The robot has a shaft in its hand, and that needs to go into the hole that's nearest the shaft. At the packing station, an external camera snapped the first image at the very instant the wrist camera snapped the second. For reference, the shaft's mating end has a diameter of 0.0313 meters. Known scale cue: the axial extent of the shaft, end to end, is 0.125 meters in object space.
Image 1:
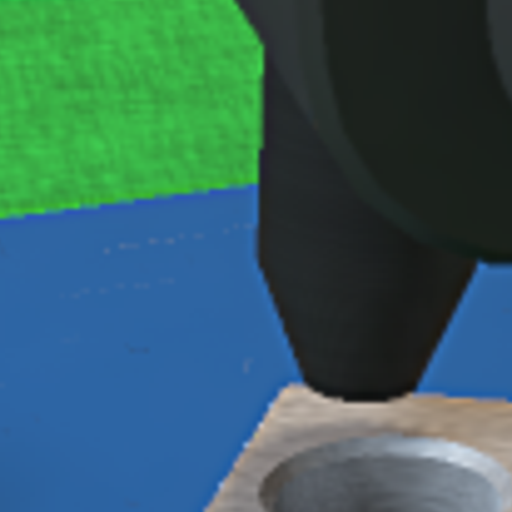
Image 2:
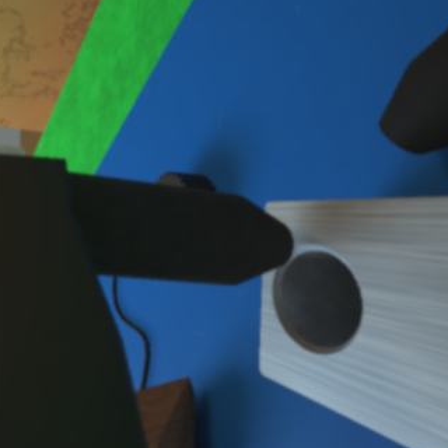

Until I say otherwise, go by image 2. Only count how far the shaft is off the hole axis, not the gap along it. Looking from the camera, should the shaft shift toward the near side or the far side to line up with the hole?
Near side

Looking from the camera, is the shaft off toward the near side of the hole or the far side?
Far side

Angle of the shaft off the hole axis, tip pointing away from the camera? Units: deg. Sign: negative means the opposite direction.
4

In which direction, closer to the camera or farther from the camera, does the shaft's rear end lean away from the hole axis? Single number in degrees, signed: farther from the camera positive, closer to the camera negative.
-4
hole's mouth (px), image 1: (387, 490)
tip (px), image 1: (360, 380)
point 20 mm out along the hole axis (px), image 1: (385, 359)
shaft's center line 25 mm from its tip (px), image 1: (368, 216)
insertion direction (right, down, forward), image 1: [0.04, 0.91, 0.41]
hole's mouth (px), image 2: (312, 297)
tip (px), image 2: (273, 244)
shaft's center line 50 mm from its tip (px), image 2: (146, 230)
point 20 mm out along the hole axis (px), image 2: (259, 295)
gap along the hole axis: 8.8 mm
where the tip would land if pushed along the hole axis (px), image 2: (295, 245)
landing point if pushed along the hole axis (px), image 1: (361, 435)

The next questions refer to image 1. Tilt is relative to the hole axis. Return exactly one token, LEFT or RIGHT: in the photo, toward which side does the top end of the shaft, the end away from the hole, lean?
RIGHT
